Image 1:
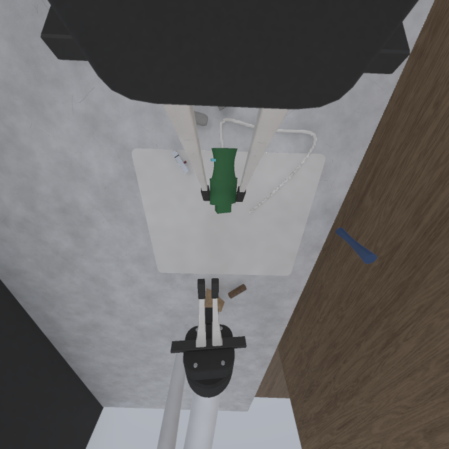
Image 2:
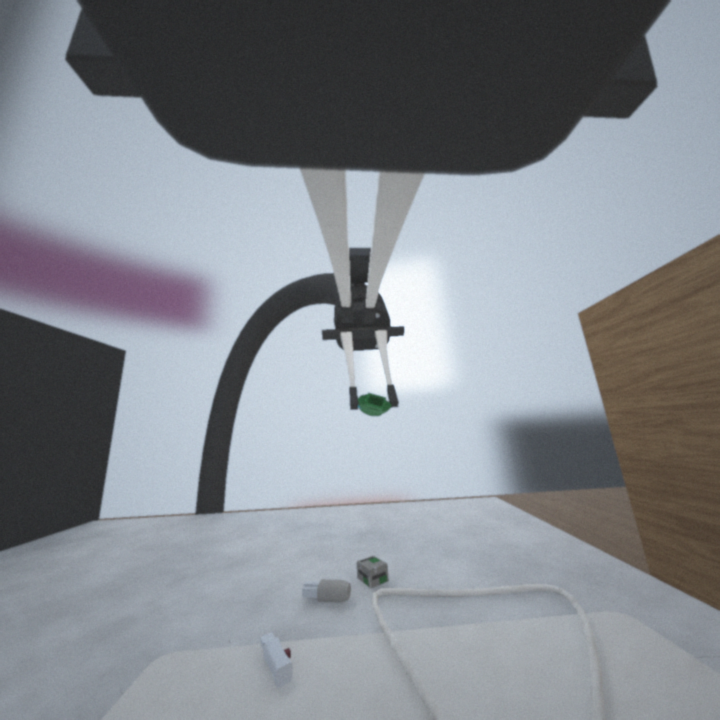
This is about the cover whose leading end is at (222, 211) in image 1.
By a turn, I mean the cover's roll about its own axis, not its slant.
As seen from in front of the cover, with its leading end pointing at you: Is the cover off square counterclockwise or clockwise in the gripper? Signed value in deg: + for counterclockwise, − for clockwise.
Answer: -19
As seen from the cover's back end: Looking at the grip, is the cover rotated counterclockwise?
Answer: yes
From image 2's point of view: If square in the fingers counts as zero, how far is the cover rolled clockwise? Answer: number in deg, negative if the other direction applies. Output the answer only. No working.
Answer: 19
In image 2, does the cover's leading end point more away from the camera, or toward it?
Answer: toward
